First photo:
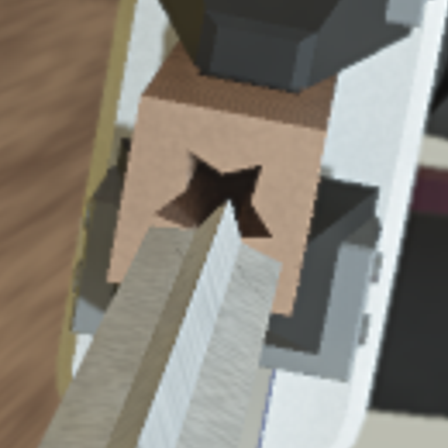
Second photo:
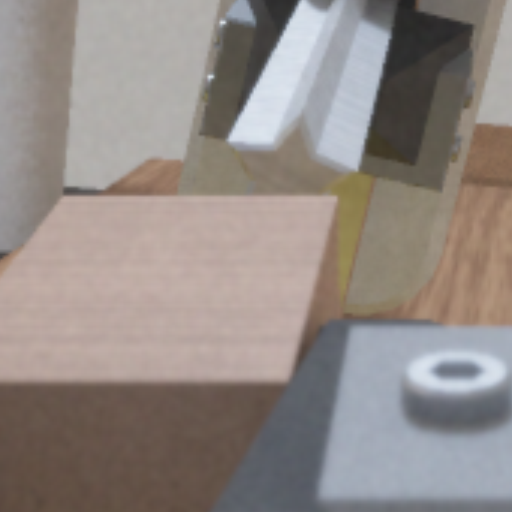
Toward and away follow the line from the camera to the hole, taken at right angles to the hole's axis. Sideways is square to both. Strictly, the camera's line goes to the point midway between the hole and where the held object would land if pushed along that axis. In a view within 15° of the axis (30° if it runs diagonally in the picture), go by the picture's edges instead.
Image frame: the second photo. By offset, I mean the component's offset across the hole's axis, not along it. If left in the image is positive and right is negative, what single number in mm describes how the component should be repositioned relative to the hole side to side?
+2 mm
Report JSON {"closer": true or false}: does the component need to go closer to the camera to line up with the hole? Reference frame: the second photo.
{"closer": false}
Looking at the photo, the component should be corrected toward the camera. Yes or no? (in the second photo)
No
